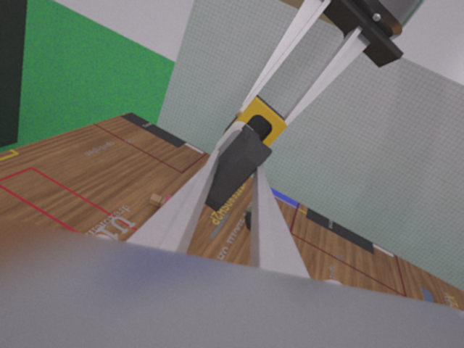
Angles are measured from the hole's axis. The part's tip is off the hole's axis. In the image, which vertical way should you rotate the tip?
Down

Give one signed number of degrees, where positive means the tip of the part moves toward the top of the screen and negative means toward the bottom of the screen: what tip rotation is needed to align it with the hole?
-5

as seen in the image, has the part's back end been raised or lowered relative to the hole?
it's been lowered.

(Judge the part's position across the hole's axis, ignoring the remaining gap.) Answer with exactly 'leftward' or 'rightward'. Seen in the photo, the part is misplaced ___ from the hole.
leftward

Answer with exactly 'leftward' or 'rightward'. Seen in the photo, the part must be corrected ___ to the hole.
rightward

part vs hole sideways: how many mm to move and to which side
10.5 mm, right

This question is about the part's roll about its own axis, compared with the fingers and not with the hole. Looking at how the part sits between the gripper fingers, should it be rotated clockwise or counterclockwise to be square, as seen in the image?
Counterclockwise

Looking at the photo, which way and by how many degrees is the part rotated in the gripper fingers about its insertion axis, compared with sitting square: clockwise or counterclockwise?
clockwise, 29°

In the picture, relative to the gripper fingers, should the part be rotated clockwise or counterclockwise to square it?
It should be rotated counterclockwise.

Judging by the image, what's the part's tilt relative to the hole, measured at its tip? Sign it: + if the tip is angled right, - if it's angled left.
-2°

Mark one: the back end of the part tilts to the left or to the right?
right
